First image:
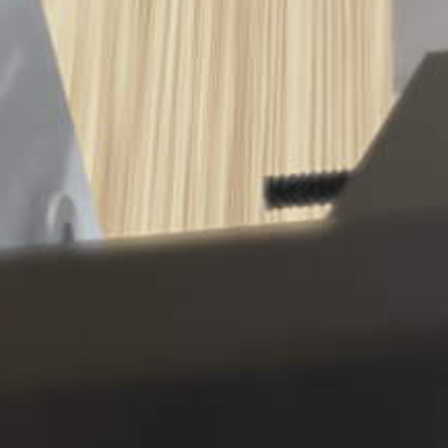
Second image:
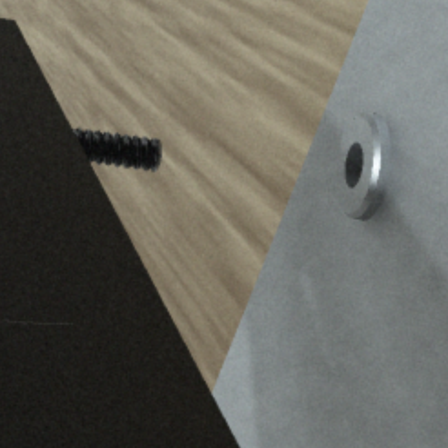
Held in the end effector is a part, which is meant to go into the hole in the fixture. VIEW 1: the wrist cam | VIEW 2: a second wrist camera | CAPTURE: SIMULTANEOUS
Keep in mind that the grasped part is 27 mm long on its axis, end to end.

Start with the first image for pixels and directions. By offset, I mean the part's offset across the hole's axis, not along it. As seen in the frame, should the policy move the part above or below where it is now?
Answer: Below

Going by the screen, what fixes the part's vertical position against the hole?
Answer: Bring it lower
